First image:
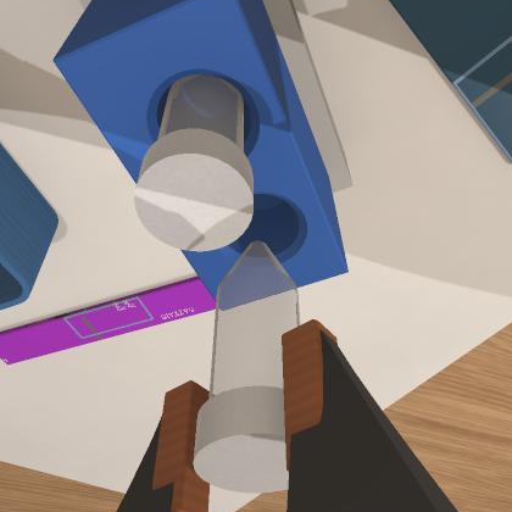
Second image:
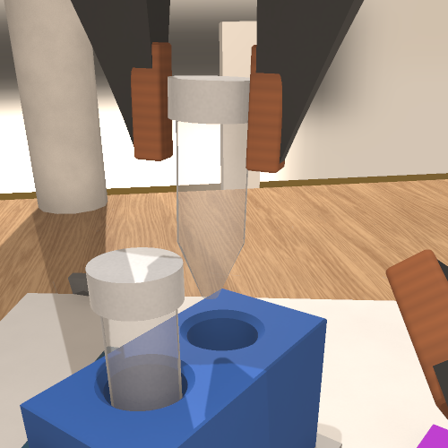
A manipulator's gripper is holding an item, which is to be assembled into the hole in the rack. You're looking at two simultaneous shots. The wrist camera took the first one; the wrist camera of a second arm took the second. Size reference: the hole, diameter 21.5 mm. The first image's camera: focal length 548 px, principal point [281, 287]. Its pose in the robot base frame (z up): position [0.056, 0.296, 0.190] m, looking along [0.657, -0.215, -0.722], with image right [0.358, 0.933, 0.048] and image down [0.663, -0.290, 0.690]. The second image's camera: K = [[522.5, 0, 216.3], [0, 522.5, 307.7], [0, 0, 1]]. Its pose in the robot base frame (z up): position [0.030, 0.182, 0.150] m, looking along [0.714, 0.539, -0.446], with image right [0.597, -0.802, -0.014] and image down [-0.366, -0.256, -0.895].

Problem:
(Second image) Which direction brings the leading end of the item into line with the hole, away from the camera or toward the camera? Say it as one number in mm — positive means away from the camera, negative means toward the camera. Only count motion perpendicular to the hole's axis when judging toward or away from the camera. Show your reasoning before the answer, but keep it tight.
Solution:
The second image: tip at [209, 296], hole at [222, 328]
The first image: tip at [257, 247], hole at [259, 231]
Let g be the gap along the axis, d the offset away from the second image's camera, and s the offset to the right in the second image
s ≈ -3.5 mm
In the second image it looks 9.3 mm out along the axis: 0.88 g + 0.48 d + 0.01 s = 9.3
In the first image it looks -0.7 mm across the axis (right is positive): 0.85 d - 0.53 s = -0.7
Solving: g = 12.2 mm, d = -3.0 mm
Answer: 3.0

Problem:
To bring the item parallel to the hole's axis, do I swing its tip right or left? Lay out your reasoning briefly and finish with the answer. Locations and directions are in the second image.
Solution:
Tip at [209, 296]
50 mm back along its center line: [213, 108]
If it were straight, that would be at [205, 108]
The difference has a component of 8.0 px right
At about 4.15 px/mm, that's 8.0 / 4.15 = 1.9 mm
Its rear end leans asin(1.9 / 50) = 2° that way, so its tip points left
Answer: Right

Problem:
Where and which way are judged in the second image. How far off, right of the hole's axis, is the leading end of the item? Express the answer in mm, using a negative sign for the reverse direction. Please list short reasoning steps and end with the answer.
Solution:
Tip at [209, 296], hole at [222, 328]
Gap along the axis ≈ 12.3 mm
Pushed straight in, it lands at [210, 333]
Its miss has a component of 11.9 px left
Scale that way ≈ 3.37 px/mm
Offset = 11.9 / 3.37 = 3.5 mm
Answer: -3.5
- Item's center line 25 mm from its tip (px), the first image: [257, 325]
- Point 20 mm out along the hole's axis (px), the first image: [261, 283]
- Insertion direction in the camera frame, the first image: [-0.05, -0.69, 0.72]
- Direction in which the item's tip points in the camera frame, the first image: [-0.03, -0.71, 0.70]
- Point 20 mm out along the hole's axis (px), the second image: [221, 266]
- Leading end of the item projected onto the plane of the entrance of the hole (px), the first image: [256, 217]
